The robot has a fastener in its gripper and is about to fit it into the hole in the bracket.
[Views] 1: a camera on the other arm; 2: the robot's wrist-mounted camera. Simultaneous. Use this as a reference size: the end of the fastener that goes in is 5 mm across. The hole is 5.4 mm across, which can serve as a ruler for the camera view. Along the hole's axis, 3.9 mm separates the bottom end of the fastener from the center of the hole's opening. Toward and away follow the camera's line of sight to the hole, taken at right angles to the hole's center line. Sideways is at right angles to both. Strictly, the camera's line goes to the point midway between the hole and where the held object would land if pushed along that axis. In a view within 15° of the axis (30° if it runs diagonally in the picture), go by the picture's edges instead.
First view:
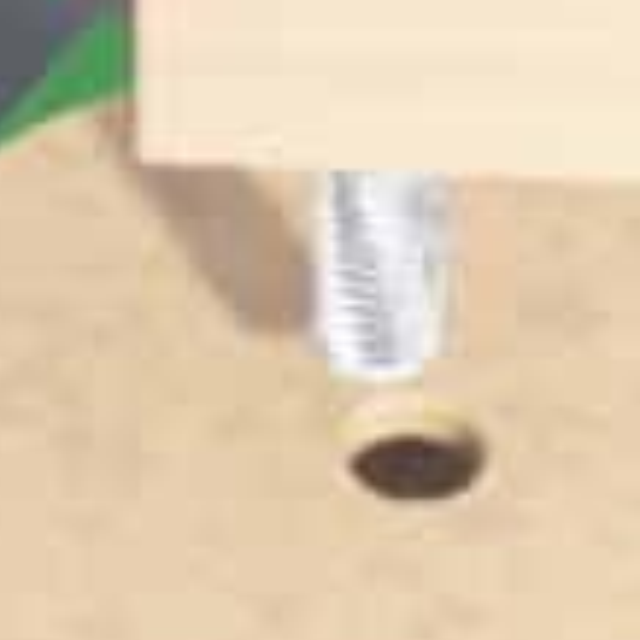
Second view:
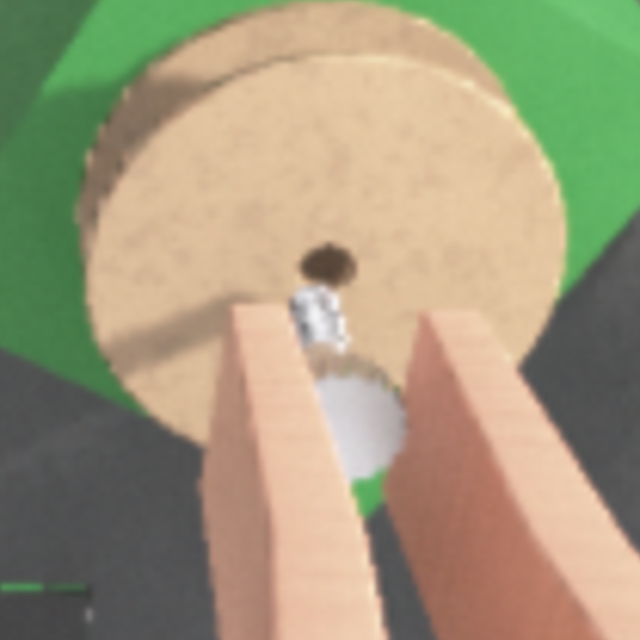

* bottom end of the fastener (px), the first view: [374, 342]
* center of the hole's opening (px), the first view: [413, 447]
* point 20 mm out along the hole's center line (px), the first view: [441, 55]
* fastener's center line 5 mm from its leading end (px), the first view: [380, 242]
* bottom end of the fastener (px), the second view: [312, 305]
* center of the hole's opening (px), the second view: [325, 270]
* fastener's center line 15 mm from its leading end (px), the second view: [331, 393]
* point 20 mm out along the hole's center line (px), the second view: [365, 386]
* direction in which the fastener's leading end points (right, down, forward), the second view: [0.08, -0.51, 0.86]
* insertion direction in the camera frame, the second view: [0.03, -0.51, 0.86]
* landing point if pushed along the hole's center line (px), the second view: [305, 284]
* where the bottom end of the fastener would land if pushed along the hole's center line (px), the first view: [369, 413]
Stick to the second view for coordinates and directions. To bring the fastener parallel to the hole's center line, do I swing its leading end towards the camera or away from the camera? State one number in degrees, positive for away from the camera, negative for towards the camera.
-1
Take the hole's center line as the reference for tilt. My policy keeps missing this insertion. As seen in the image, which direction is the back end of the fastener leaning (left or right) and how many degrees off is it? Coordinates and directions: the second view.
Left, 3 degrees
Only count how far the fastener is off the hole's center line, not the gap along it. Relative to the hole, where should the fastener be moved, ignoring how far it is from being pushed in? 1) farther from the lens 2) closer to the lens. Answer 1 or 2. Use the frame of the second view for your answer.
2
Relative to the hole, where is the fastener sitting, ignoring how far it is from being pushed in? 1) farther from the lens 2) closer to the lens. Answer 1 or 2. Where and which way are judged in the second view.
1
